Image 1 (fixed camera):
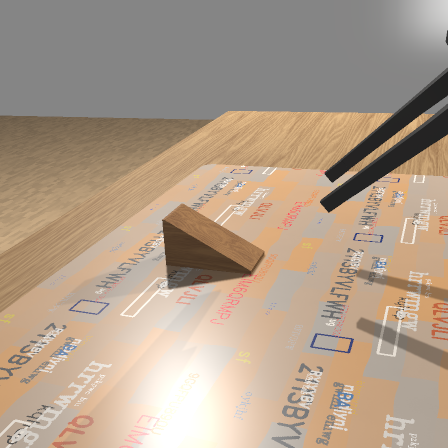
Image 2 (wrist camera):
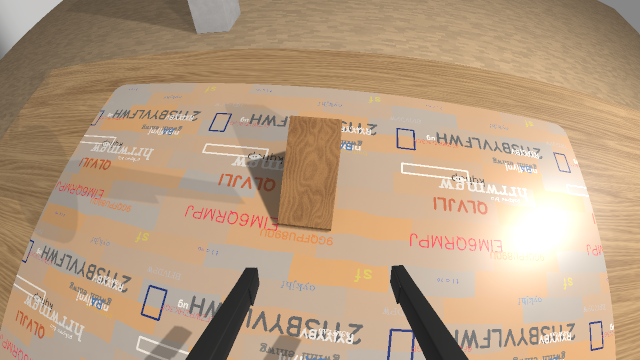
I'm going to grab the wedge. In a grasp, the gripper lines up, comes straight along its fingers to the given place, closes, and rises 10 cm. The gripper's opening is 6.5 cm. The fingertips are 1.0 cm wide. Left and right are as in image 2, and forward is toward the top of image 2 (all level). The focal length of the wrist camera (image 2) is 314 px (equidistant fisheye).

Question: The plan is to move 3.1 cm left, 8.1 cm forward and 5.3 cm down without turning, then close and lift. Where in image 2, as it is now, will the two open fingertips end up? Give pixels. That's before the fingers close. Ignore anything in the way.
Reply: [242, 191] and [326, 190]

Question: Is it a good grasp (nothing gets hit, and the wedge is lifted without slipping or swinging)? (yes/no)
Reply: no
